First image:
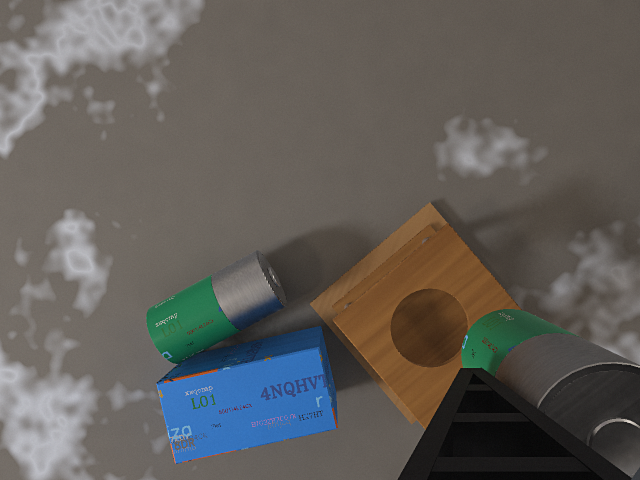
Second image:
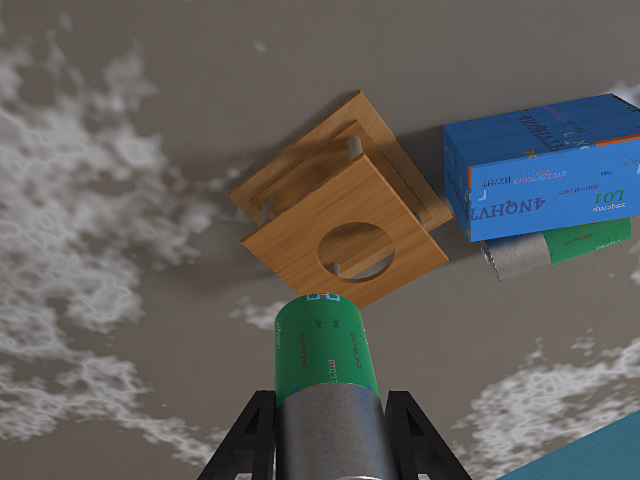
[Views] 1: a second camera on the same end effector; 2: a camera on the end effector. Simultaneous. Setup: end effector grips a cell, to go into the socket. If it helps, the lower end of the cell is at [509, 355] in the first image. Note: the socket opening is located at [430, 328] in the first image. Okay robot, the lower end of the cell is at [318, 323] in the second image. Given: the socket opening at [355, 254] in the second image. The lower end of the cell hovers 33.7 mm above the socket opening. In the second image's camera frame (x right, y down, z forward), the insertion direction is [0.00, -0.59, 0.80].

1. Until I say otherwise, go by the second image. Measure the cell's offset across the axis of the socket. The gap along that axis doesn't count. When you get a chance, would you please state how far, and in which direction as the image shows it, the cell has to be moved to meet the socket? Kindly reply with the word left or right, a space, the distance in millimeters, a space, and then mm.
right 14 mm
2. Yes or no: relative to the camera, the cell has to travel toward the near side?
No
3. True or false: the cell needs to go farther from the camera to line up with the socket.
True
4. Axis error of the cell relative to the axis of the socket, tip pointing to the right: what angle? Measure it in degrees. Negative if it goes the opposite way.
-5
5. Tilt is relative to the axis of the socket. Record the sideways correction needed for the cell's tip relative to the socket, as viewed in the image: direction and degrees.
Right, 5°
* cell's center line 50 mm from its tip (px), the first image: [615, 444]
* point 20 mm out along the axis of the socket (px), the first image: [445, 342]
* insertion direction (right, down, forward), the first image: [0.02, -0.01, 1.00]
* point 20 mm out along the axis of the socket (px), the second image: [360, 292]
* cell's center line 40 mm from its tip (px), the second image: [334, 459]
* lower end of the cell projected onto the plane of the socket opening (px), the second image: [318, 253]
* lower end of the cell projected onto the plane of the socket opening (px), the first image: [468, 328]
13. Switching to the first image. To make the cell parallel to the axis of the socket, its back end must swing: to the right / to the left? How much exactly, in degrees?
right, 5 degrees
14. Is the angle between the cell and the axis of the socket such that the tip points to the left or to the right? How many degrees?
right, 5 degrees
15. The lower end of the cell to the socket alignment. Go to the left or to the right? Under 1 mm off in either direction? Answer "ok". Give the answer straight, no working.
left
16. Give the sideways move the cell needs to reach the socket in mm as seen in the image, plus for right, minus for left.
-14 mm
